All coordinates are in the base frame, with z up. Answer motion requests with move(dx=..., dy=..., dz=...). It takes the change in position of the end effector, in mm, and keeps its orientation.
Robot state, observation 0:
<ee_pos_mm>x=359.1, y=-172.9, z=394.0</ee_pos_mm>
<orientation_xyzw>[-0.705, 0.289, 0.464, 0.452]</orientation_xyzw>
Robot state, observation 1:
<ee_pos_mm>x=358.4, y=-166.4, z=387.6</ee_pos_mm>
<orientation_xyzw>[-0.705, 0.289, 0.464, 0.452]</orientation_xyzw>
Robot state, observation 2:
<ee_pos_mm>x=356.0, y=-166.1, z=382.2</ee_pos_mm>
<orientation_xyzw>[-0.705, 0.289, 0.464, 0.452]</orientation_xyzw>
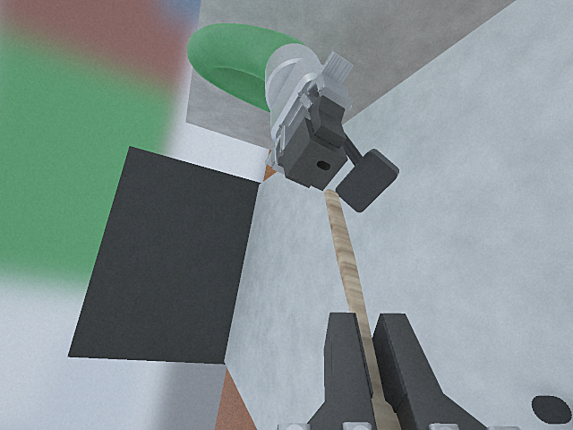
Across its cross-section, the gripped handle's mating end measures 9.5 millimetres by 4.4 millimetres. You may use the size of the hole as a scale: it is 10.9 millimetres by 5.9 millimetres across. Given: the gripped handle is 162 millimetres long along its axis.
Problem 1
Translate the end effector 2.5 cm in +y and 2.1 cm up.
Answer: move(dx=0.0, dy=25.0, dz=21.0)
